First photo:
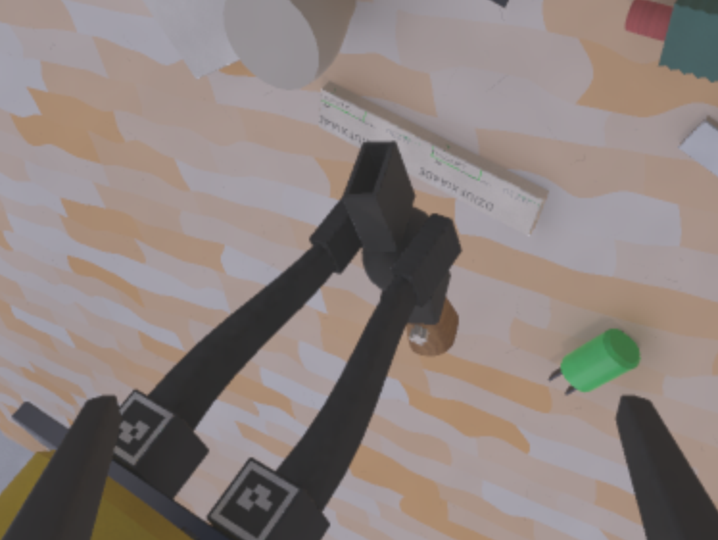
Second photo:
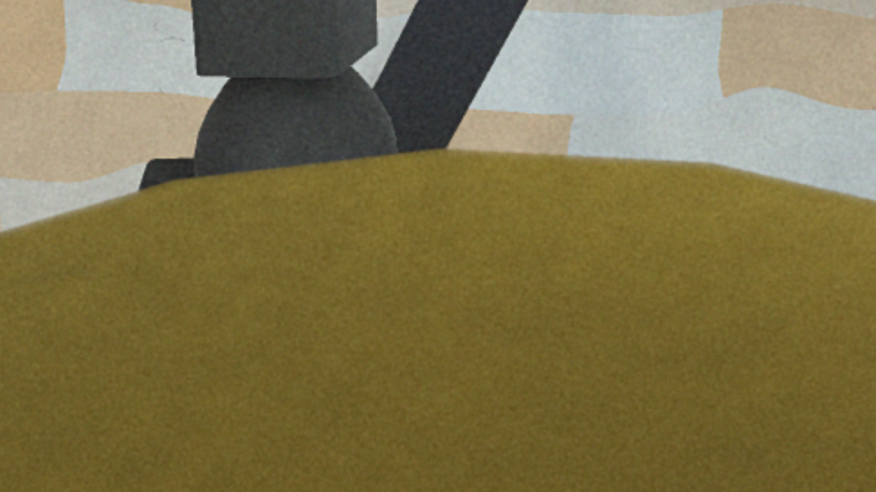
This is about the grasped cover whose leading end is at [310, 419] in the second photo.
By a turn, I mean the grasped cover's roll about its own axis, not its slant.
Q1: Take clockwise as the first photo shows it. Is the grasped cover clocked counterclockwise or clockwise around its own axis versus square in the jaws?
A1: counterclockwise
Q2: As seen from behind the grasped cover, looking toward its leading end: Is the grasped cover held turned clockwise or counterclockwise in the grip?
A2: clockwise
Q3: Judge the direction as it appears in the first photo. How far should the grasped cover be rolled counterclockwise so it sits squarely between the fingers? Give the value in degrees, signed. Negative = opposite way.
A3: -20
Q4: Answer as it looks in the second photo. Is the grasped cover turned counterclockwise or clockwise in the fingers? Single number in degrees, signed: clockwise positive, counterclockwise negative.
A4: 20
